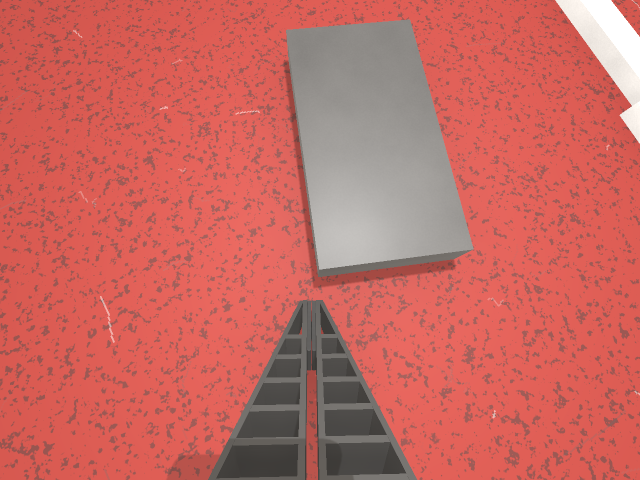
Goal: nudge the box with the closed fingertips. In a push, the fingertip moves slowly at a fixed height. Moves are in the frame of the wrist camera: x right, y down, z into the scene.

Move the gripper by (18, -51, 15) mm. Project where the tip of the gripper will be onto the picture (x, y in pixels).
(346, 206)

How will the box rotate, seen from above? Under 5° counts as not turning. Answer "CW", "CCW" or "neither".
neither
